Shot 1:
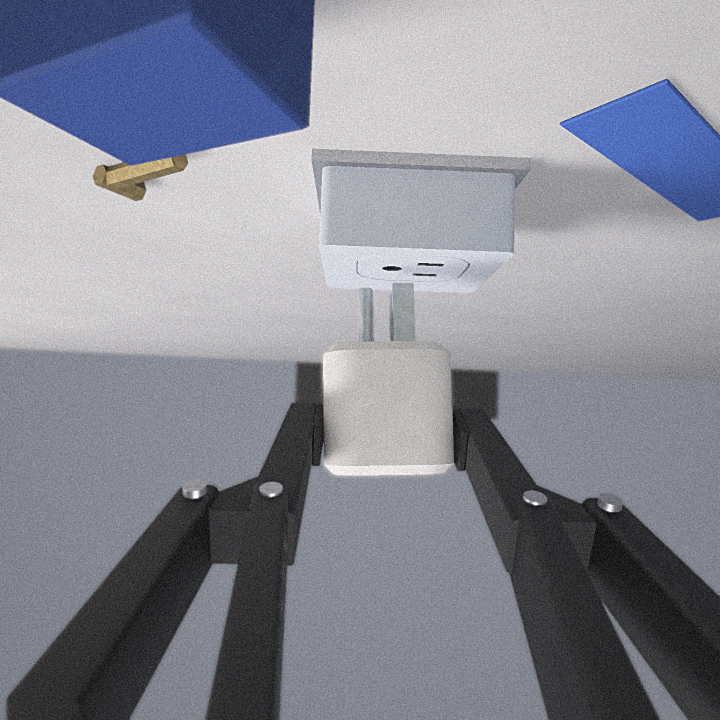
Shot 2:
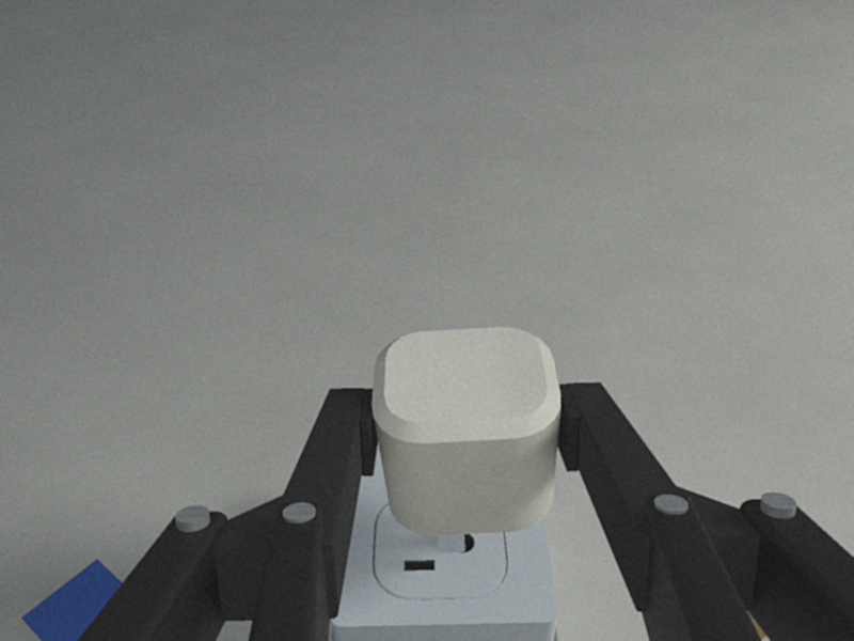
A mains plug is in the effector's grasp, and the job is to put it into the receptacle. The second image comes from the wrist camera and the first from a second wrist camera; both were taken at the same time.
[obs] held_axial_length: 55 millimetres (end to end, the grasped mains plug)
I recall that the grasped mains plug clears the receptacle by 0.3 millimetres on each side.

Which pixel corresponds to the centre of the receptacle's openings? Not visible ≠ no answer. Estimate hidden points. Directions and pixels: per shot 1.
(410, 269)

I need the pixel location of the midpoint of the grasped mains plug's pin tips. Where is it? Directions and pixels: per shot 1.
(384, 288)

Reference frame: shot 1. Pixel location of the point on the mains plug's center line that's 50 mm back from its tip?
(387, 453)

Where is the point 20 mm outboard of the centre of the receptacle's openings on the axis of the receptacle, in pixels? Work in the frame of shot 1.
(409, 333)

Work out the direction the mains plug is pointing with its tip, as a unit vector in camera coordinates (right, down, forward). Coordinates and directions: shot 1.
[-0.01, -0.99, 0.14]

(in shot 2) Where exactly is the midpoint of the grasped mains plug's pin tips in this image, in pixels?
(471, 526)

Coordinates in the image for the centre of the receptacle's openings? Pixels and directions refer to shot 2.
(439, 542)

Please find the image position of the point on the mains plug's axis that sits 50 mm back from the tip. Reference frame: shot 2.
(465, 389)

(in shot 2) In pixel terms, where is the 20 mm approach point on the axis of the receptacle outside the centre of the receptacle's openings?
(438, 492)

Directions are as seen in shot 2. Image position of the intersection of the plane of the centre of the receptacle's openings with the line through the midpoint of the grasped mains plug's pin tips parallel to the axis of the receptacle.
(471, 542)

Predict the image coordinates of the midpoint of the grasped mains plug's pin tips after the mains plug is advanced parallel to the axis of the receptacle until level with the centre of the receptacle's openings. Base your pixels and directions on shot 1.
(384, 268)

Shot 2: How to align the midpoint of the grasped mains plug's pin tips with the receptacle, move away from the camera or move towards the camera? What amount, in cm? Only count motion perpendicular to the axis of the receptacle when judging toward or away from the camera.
Towards, 0.04 cm

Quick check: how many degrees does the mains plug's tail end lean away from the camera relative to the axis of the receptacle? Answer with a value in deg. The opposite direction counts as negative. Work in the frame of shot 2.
-3

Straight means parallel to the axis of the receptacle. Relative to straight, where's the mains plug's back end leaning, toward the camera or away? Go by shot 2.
It's leaning toward the camera.

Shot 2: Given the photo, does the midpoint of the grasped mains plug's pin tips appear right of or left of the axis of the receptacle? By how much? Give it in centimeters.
Right, 0.80 cm

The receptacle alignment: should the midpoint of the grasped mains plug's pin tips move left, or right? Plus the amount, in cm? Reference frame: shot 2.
Left, 0.80 cm
